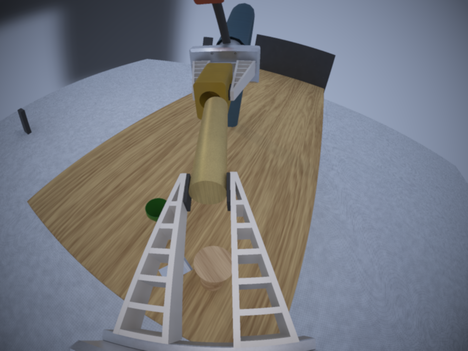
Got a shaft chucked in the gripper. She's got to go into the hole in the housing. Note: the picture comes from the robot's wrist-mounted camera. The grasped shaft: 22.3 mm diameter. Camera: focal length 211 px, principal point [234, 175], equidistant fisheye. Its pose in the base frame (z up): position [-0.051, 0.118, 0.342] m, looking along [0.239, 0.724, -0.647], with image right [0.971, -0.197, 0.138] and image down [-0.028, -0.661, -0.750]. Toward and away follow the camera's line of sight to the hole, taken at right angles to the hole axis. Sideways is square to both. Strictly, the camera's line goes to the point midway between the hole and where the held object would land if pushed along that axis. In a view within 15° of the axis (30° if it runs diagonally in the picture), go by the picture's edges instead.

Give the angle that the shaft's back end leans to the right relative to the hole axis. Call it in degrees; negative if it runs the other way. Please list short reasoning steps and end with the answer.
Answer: Tip at [216, 107]
50 mm back along its center line: [212, 138]
If it were straight, that would be at [205, 140]
The difference has a component of 6.4 px to the right
At about 1.3 px/mm, that's 6.4 / 1.3 = 4.9 mm
Its back end leans asin(4.9 / 50) = 6° that way, so its tip points to the left
Answer: 6

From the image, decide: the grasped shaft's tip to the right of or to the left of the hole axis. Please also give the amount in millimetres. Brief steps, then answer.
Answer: Tip at [216, 107], hole at [210, 101]
Gap along the axis ≈ 21.8 mm
Pushed straight in, it lands at [219, 96]
Its miss has a component of 7.1 px to the right
Scale that way ≈ 0.95 px/mm
Offset = 7.1 / 0.95 = 7.5 mm
Answer: Right, 7.5 mm

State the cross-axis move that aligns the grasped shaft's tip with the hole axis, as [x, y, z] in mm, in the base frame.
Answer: [-8.7, 3.7, -7.0]

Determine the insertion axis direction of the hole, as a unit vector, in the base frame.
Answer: [0.28, 0.95, 0.16]

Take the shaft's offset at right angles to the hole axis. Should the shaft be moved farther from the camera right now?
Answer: Yes

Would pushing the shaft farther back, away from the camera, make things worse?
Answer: No

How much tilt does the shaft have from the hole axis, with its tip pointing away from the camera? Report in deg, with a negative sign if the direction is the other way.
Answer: 5

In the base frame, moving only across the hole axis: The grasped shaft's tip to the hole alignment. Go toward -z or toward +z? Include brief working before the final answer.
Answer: Move to the right ≈ -7.5 mm, along [0.94, -0.24, -0.24]
Move further from the camera ≈ 9.2 mm, along [-0.19, 0.21, -0.96]
z: -7.5 × -0.24 + 9.2 × -0.96 = -7.0 mm
Answer: -z

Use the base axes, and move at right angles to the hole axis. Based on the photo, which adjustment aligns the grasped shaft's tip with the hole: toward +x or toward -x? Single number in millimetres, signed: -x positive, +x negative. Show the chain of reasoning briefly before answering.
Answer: Move to the right ≈ -7.5 mm, along [0.94, -0.24, -0.24]
Move further from the camera ≈ 9.2 mm, along [-0.19, 0.21, -0.96]
x: -7.5 × 0.94 + 9.2 × -0.19 = -8.8 mm
Answer: 8.8
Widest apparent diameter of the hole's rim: 23 px
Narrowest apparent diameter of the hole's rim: 19 px
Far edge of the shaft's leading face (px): [212, 116]
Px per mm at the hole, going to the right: 0.9
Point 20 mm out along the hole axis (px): [206, 111]
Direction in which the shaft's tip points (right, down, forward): [-0.02, -0.73, 0.69]
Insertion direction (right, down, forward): [0.11, -0.75, 0.65]
